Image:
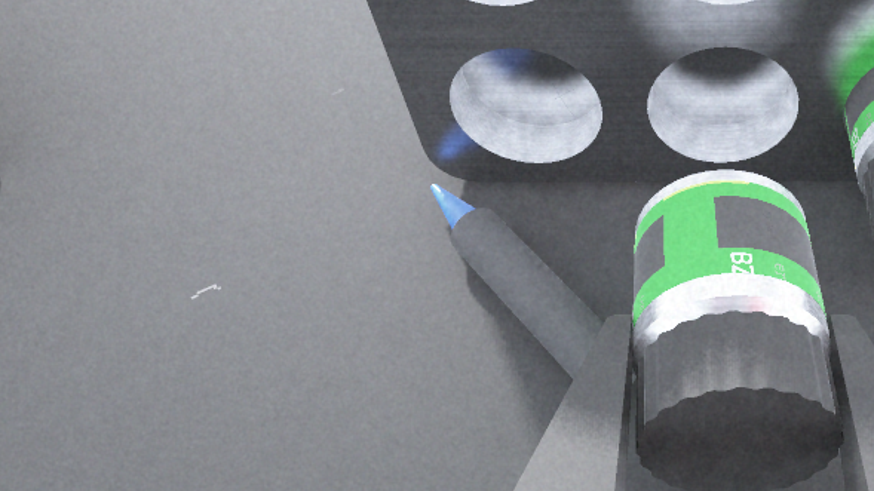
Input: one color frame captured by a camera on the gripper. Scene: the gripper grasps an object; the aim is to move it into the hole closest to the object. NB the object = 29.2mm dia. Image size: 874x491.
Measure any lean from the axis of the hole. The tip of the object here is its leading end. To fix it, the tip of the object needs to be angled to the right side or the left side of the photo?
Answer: It needs to be angled to the right side.
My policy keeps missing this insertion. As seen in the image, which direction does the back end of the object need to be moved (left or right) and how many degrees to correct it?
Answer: Left, 2.4 degrees
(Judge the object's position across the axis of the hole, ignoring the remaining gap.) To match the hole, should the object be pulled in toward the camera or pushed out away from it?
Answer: Pushed out
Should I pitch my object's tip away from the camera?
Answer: No.
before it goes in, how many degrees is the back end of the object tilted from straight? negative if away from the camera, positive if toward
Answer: +6.1°
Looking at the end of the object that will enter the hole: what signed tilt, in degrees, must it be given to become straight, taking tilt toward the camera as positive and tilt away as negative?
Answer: 6.1°
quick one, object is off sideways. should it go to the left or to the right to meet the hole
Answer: to the right
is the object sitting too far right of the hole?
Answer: no
